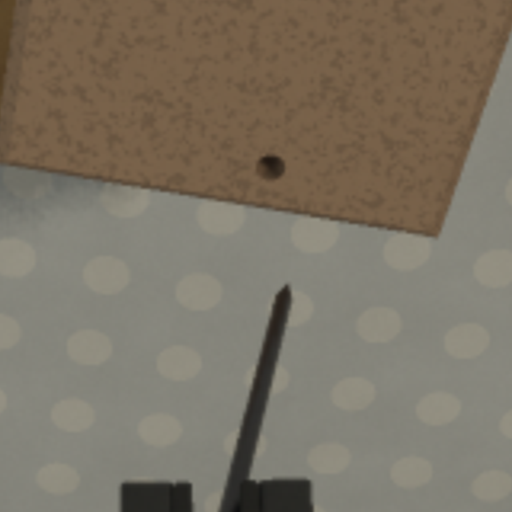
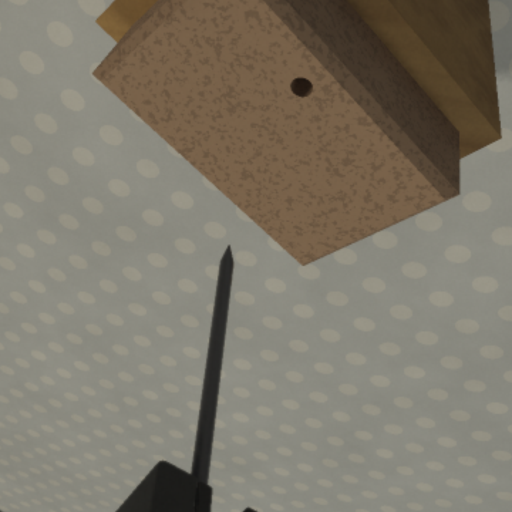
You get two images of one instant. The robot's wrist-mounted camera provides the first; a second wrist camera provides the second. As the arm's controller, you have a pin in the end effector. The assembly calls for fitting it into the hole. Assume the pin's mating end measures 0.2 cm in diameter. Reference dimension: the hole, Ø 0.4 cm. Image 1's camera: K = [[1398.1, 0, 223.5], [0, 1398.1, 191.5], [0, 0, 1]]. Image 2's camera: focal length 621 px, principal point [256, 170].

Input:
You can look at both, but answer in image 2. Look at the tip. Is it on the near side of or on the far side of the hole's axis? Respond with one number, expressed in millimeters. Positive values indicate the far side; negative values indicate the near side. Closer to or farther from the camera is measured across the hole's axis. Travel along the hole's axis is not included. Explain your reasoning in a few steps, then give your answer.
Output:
Image 2: tip at [229, 245], hole at [301, 87]
Image 1: tip at [287, 283], hole at [270, 167]
Let g be the gap along the axis, d the offset away from image 2's camera, and s the offset to the right in image 2
s ≈ -2.3 mm
In image 2 it looks 23.6 mm out along the axis: 0.55 g + 0.83 d + 0.02 s = 23.6
In image 1 it looks 12.7 mm out along the axis: 0.53 g - 0.83 d + 0.21 s = 12.7
Solving: g = 34.1 mm, d = 5.9 mm
=> 5.9
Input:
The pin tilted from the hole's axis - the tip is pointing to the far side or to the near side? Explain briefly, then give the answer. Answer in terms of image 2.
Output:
If it were straight, the pin would be seen about 49° from end-on
It's seen about 54° from end-on
Its tail end leans 54 - 49 = 5° to the far side, so its tip points to the near side
=> Near side
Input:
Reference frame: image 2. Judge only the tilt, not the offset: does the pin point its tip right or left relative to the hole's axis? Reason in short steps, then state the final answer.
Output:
Tip at [229, 245]
20 mm back along its center line: [211, 385]
If it were straight, that would be at [182, 371]
The difference has a component of 32.1 px right
At about 8.67 px/mm, that's 32.1 / 8.67 = 3.7 mm
Its tail end leans asin(3.7 / 20) = 11° that way, so its tip points left
=> Left
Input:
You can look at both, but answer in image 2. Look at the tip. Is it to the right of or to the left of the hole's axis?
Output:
Left
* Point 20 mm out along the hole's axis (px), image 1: [277, 255]
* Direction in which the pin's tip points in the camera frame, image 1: [0.18, -0.52, 0.83]
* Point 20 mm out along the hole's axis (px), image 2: [277, 158]
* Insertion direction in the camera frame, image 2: [0.24, -0.63, 0.74]
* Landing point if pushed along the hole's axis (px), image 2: [280, 108]
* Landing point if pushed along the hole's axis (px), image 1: [273, 127]
